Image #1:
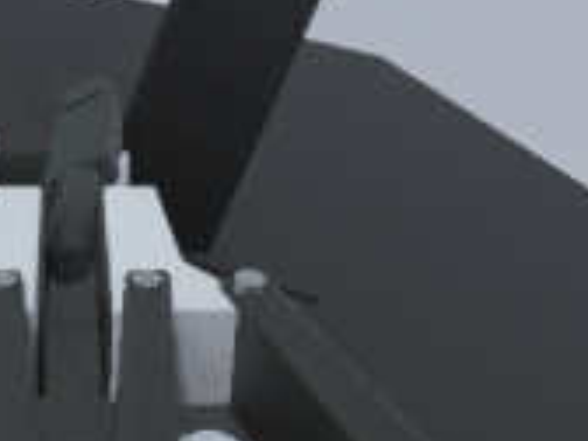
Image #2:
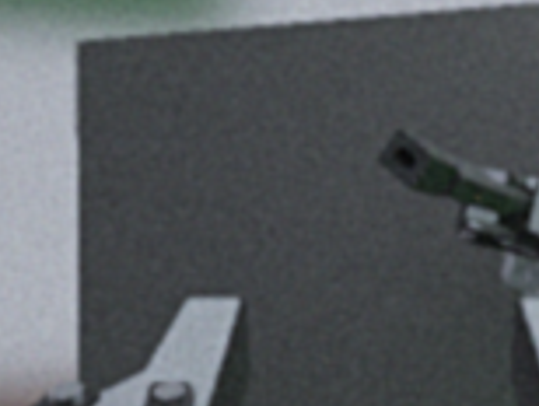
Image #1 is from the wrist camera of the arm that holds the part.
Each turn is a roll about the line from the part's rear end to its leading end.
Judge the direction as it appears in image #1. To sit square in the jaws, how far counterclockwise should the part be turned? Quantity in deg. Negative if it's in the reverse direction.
-28

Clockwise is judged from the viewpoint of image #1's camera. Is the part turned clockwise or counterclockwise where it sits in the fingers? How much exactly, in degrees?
Counterclockwise, 28°

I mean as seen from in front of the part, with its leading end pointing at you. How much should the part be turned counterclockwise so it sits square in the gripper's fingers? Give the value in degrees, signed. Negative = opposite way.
28
